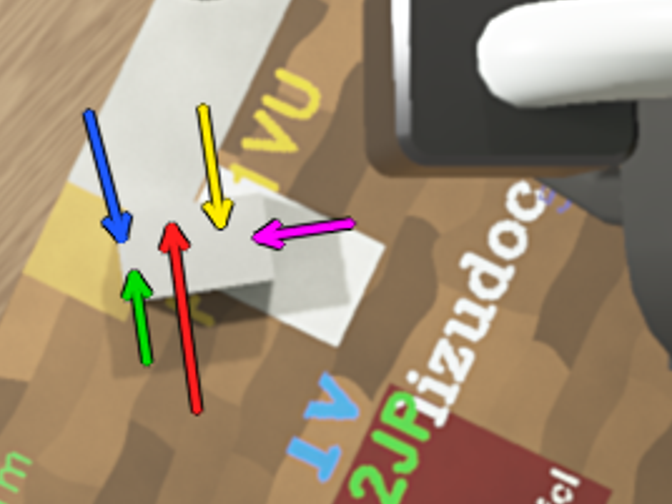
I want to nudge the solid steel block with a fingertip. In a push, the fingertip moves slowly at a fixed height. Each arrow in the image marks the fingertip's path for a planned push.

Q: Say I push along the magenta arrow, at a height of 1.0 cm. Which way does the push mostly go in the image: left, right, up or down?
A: left

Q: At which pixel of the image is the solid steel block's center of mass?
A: (195, 246)

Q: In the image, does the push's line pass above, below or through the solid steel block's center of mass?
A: Through it

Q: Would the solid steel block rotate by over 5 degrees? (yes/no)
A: no
